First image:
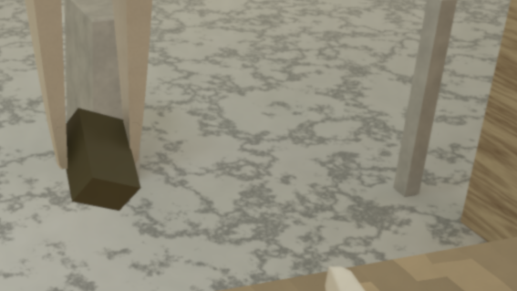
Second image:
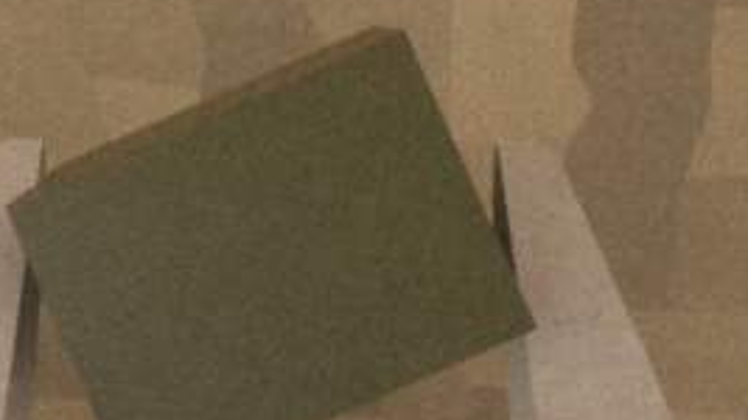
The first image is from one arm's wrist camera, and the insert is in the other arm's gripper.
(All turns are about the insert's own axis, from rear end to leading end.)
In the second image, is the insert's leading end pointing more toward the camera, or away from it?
away

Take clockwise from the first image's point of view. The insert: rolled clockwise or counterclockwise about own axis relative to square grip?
clockwise

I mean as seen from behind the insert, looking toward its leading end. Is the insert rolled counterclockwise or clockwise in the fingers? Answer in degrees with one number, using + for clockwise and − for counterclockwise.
-24

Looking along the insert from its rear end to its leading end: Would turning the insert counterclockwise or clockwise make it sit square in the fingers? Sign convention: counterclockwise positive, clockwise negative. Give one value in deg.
-24

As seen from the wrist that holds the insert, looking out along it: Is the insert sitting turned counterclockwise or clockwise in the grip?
counterclockwise
